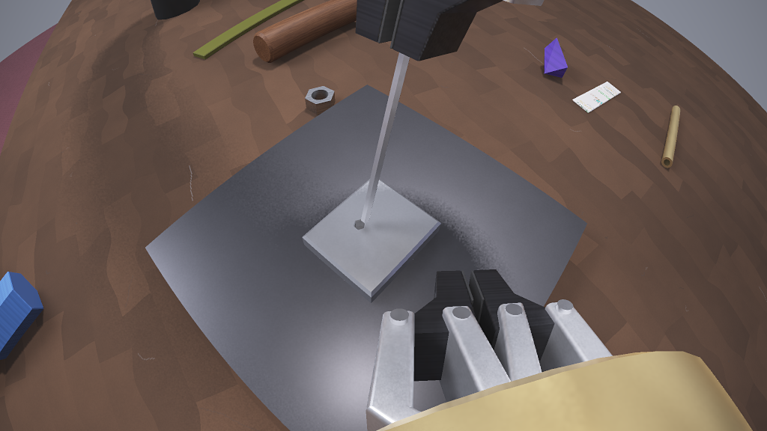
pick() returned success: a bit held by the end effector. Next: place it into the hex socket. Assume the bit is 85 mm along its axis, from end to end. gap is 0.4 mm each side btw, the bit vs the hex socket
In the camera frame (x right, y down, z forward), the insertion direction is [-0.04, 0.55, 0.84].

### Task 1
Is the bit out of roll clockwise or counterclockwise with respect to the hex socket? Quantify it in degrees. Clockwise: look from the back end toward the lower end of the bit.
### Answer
Hard to tell from this view: probably between 4 degrees clockwise and 27 degrees counterclockwise. I'd look again from closer, or from another side.

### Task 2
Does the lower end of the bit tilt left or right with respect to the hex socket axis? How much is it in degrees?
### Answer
Left, 9 degrees

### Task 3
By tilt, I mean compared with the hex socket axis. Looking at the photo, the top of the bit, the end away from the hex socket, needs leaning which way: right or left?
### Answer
left

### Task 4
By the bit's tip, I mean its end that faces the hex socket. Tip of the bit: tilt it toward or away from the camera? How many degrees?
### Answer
Away, 9°

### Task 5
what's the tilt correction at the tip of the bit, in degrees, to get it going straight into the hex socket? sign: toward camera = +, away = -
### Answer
-9°
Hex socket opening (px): (359, 224)
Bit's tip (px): (365, 219)
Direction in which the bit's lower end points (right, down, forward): [-0.19, 0.67, 0.72]
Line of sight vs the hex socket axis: 32 degrees
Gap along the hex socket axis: 3 mm
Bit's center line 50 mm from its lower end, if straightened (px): (365, 118)
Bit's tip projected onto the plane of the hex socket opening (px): (365, 224)
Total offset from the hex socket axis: 2 mm
